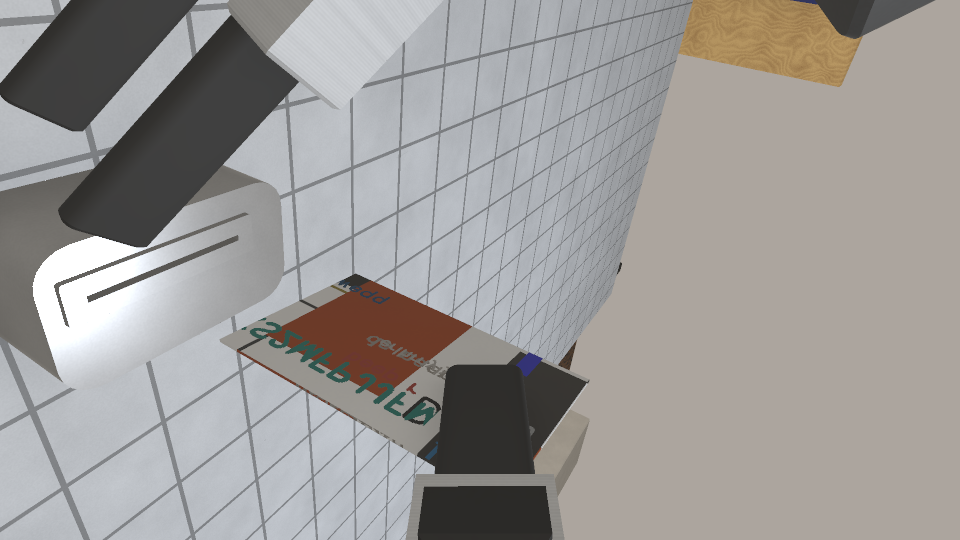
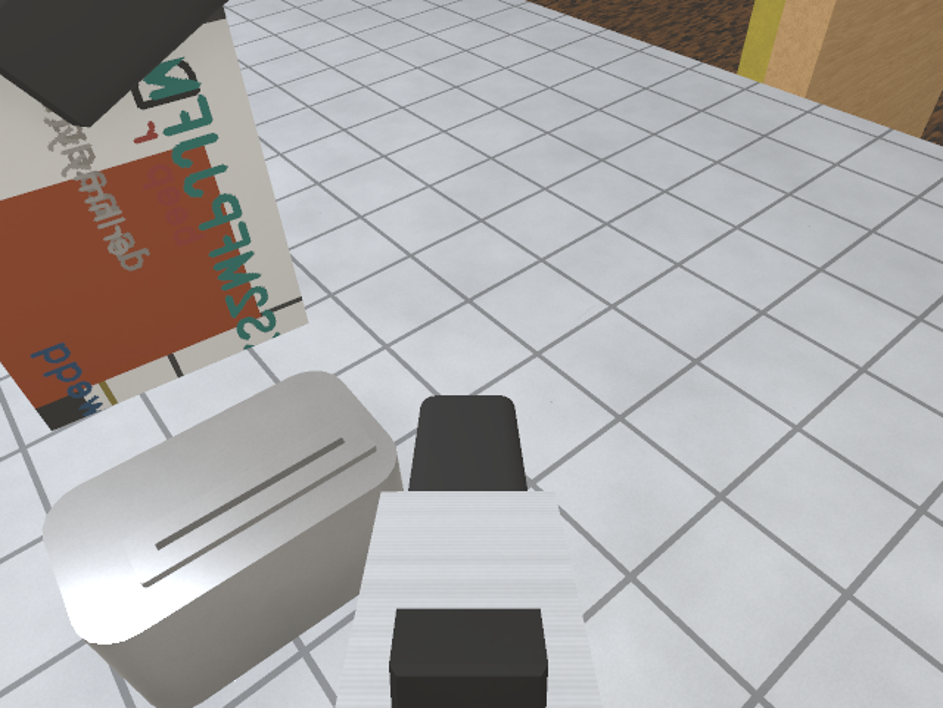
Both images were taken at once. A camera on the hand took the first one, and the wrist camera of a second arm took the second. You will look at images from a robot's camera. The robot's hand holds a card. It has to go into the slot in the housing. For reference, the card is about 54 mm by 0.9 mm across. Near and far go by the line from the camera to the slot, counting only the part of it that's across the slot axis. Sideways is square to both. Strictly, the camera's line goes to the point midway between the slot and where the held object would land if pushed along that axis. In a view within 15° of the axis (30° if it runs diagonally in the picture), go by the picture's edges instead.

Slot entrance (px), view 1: [171, 265]
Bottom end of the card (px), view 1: [295, 303]
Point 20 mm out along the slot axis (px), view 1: [210, 286]
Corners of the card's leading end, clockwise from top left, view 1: [223, 336], [352, 274], [352, 276], [223, 339]
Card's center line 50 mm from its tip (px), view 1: [431, 371]
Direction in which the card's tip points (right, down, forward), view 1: [-0.86, -0.35, 0.38]
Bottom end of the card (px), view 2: [188, 372]
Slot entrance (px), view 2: [255, 490]
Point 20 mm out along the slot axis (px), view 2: [235, 445]
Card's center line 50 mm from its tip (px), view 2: [85, 153]
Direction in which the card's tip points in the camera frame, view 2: [0.04, 0.71, 0.70]
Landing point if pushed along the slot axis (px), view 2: [255, 515]
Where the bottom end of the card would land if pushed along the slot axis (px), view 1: [176, 243]

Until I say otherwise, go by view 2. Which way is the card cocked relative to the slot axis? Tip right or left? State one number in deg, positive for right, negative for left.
0

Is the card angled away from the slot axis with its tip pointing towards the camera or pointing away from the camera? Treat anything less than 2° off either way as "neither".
neither

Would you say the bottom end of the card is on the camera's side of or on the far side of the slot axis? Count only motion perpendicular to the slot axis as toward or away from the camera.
Camera's side

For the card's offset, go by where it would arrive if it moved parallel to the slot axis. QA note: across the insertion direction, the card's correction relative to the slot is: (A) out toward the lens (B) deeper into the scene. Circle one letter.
B

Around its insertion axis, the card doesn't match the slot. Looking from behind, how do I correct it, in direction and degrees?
Counter-clockwise by 4°

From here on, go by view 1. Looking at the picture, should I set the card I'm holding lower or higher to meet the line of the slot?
lower

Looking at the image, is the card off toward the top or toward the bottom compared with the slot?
It's off toward the top of the image.

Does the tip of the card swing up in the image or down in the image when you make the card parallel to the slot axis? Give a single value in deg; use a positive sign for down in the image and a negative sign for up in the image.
0
